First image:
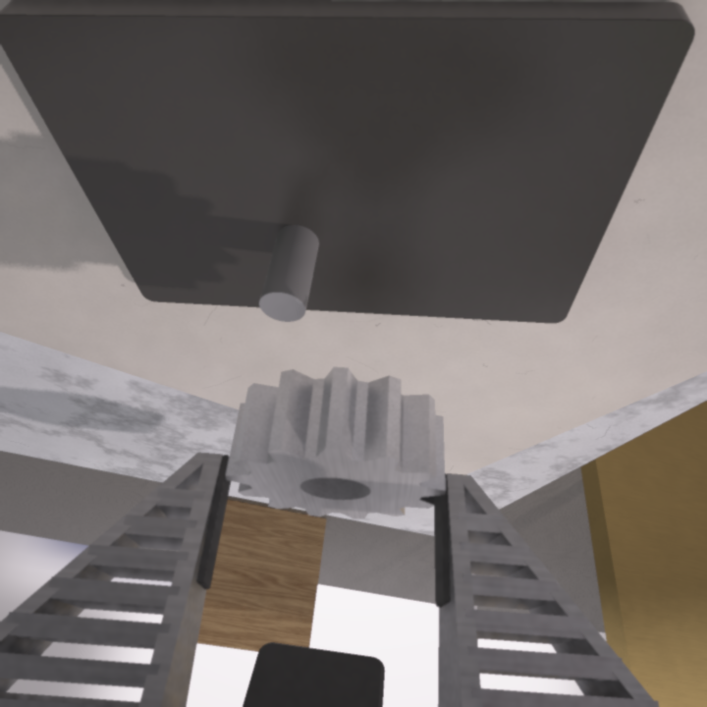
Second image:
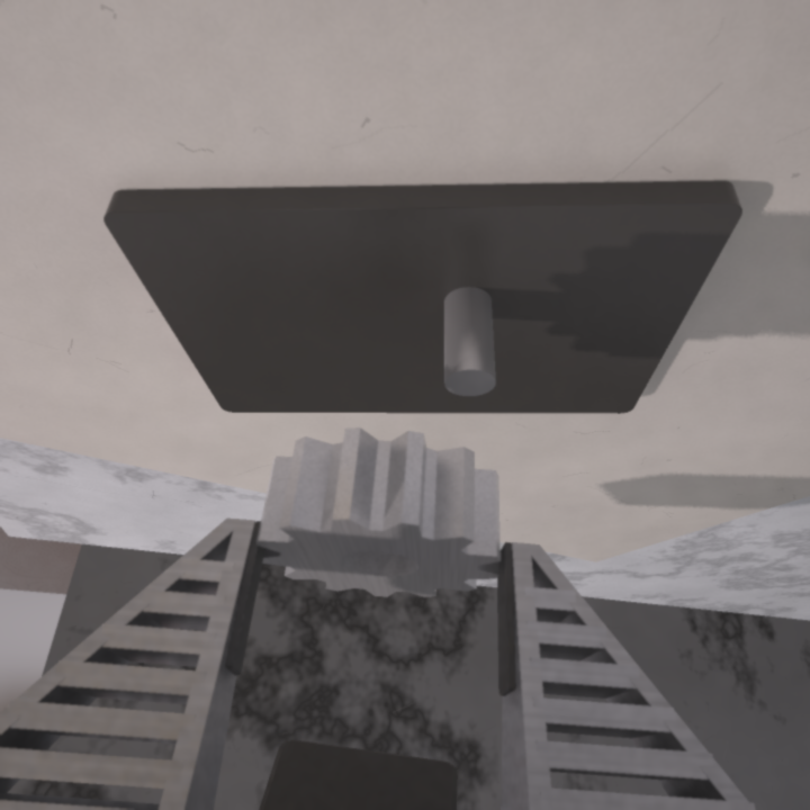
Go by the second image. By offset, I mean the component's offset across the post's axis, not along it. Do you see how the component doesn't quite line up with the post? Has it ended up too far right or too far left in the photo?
It's ended up too far left.
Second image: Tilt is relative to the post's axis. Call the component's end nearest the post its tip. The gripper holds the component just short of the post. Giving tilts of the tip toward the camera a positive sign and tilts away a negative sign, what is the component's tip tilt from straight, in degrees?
-2°
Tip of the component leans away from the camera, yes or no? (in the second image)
Yes
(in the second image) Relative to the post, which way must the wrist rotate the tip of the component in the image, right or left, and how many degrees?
Left, 2 degrees
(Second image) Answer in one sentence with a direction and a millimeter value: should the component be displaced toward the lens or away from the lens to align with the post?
It should be displaced 4 mm away from the lens.
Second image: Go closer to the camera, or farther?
Farther.
